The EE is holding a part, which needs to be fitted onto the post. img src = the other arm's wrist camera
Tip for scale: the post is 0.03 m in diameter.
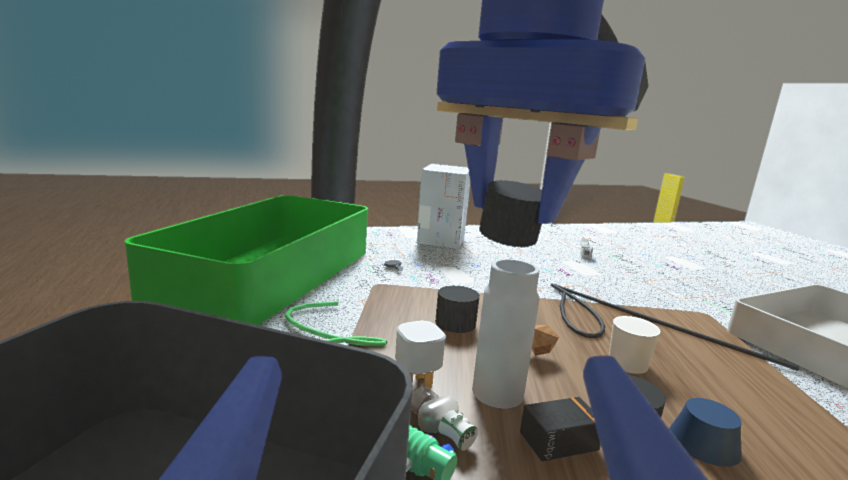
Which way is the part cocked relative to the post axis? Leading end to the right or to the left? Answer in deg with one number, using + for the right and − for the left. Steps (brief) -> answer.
Leading end at [507, 234]
20 mm back along its center line: [515, 203]
If it were straight, that would be at [512, 202]
The difference has a component of 3.4 px to the right
At about 1.71 px/mm, that's 3.4 / 1.71 = 2.0 mm
Its tail end leans asin(2.0 / 20) = 6° that way, so its leading end points to the left
Answer: -6

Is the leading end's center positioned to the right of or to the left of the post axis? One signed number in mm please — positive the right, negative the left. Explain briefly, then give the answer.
Leading end at [507, 234], post at [515, 266]
Gap along the axis ≈ 19.9 mm
Pushed straight on, it lands at [503, 265]
Its miss has a component of 11.5 px to the left
Scale that way ≈ 1.63 px/mm
Offset = 11.5 / 1.63 = 7.1 mm
Answer: -7.1

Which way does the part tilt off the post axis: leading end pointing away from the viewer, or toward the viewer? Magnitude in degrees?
6 deg away

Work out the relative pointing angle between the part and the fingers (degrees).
9

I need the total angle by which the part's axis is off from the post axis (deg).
9
